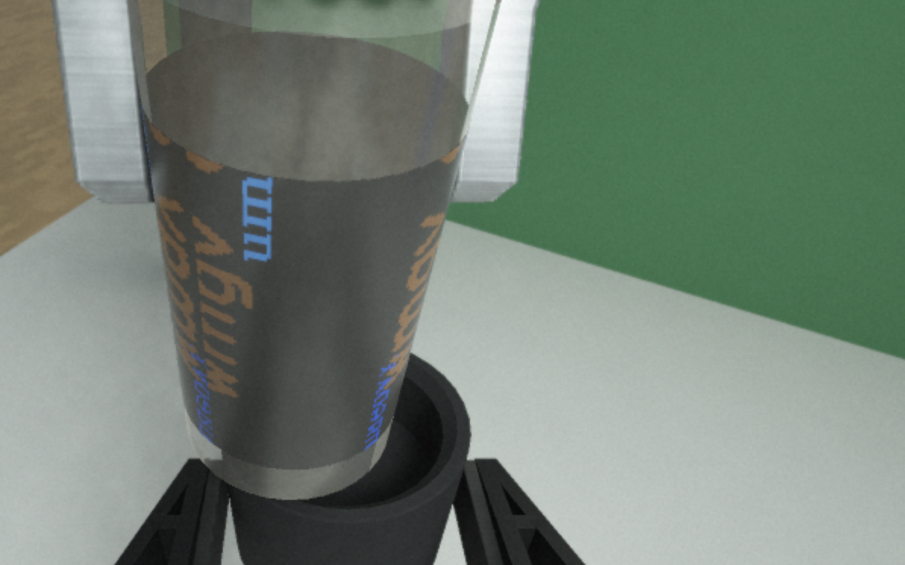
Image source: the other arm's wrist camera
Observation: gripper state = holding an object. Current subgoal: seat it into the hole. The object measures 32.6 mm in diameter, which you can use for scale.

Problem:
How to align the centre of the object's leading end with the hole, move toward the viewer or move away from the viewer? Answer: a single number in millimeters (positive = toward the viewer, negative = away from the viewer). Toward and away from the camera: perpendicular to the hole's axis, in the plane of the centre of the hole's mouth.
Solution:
-2.8
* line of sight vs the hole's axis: 43°
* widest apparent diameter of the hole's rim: 201 px
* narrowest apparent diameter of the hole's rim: 146 px
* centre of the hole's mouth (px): (344, 417)
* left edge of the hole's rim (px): (244, 415)
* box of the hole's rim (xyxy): [244, 351, 445, 497]
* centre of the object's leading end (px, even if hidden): (288, 423)

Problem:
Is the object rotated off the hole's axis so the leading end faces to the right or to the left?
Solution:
left

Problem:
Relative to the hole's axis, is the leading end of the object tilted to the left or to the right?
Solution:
left

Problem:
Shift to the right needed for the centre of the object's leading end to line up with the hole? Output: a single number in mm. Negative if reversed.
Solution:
9.3

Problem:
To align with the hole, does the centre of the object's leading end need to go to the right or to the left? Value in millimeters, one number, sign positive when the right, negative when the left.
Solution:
9.3
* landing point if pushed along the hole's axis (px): (288, 428)
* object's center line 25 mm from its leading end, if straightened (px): (283, 296)

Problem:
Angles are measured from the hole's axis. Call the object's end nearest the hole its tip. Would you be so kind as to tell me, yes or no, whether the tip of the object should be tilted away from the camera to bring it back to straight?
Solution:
No

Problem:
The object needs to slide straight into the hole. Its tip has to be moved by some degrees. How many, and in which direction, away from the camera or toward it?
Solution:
2 degrees, toward the camera.
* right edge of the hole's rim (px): (444, 418)
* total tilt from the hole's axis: 4°
